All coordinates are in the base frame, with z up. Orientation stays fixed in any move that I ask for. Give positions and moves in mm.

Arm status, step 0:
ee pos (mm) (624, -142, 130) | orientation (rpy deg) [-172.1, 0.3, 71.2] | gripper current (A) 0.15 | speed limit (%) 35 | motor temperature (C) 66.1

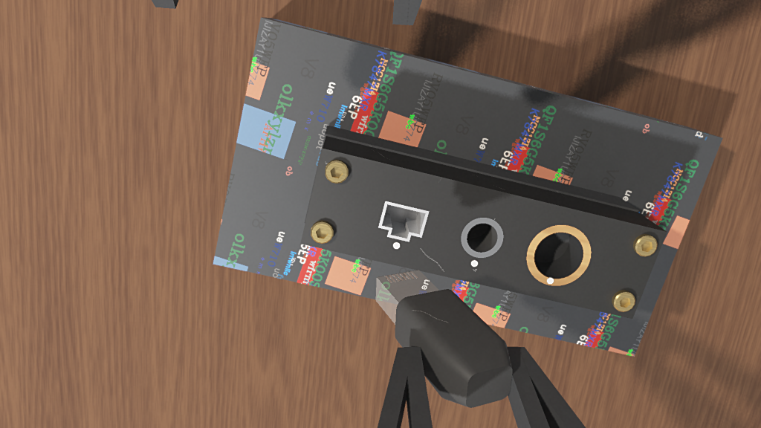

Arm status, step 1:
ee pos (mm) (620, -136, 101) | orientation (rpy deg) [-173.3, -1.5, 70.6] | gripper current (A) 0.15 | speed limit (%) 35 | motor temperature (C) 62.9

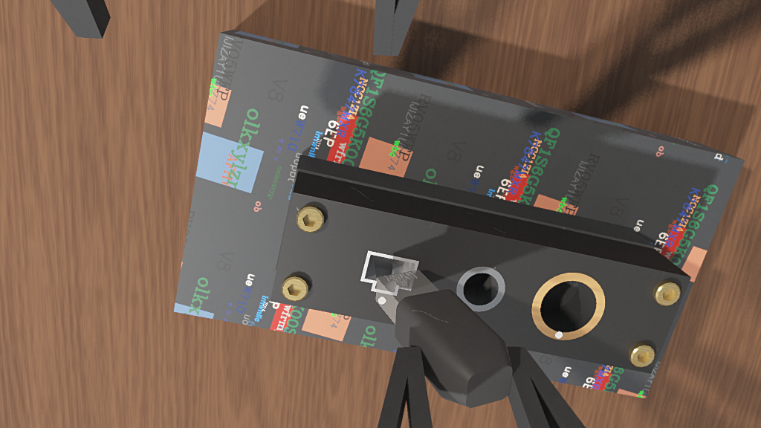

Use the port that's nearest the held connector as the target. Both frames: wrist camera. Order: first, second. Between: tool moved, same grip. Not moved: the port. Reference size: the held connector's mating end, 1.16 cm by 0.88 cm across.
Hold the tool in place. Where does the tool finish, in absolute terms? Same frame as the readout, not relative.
(620, -136, 101)

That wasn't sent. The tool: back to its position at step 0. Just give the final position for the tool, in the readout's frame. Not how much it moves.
(624, -142, 130)
